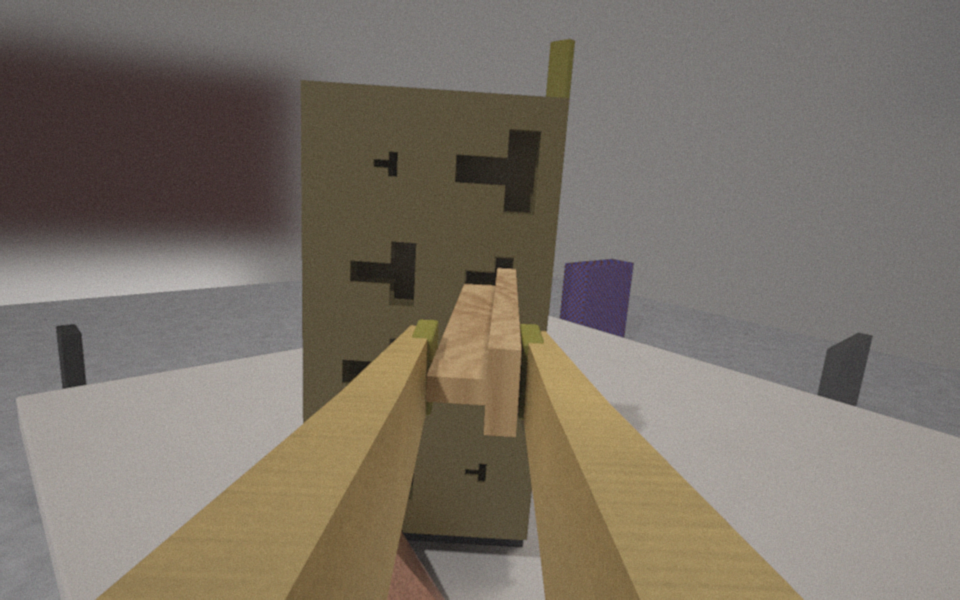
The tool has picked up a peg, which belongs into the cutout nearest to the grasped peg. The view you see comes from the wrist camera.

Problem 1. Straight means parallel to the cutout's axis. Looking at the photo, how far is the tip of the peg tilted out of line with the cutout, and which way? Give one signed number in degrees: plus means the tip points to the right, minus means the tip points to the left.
2.4°

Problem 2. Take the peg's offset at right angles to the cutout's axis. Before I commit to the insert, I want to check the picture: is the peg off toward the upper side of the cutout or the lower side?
It's off toward the upper side in the picture.
